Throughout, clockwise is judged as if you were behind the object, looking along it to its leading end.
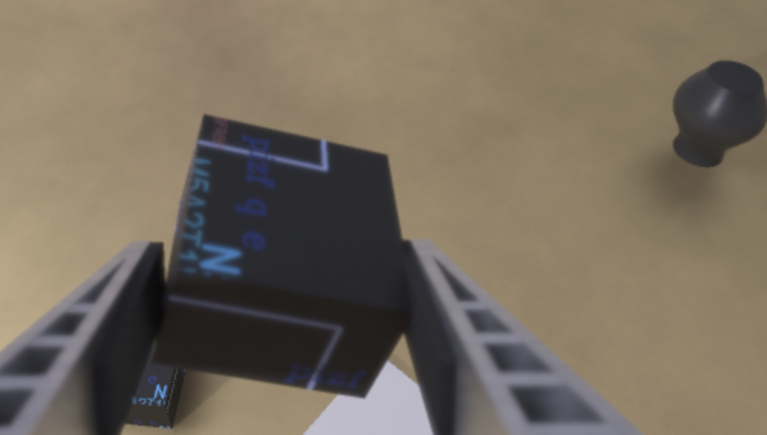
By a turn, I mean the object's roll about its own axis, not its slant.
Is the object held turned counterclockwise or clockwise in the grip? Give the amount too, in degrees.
Clockwise, 16°
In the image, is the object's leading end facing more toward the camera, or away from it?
Away
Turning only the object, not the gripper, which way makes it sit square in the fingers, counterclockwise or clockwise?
Counterclockwise
